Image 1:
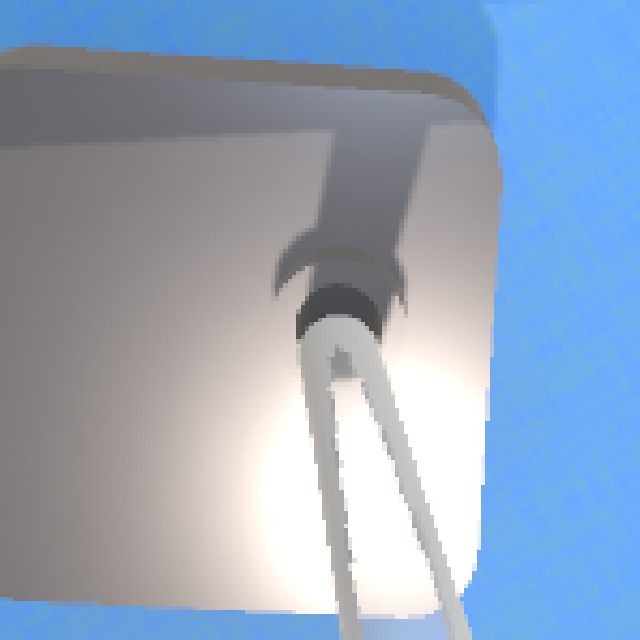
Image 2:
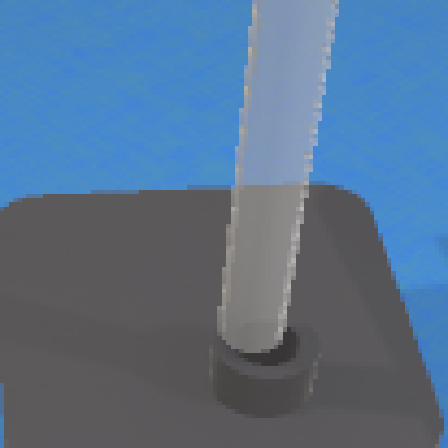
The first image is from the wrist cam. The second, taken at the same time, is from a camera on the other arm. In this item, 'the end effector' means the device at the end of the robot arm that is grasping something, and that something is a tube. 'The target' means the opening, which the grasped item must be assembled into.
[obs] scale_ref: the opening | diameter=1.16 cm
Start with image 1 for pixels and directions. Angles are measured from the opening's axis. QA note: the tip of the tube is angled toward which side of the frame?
Left
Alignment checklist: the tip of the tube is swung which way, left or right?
left
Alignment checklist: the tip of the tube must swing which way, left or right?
right
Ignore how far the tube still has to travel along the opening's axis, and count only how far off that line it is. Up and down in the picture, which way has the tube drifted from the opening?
Down
